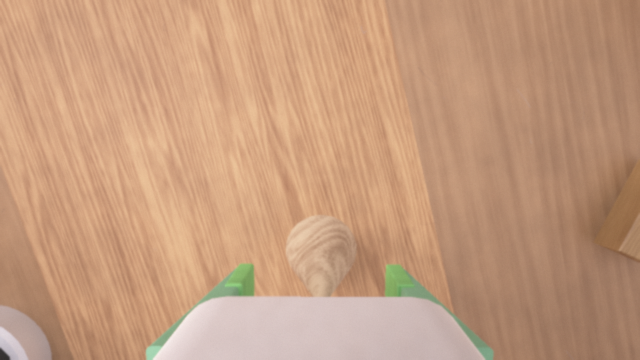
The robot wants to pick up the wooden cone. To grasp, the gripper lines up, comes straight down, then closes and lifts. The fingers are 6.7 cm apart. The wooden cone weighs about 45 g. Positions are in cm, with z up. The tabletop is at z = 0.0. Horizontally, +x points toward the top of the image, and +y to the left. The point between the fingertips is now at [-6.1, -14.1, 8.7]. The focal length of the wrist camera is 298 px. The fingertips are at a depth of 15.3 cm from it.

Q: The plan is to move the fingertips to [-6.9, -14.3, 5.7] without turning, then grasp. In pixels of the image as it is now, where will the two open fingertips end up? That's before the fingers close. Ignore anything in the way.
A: [268, 270] and [378, 270]

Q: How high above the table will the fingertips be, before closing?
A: 5.7 cm

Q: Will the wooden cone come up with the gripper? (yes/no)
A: yes
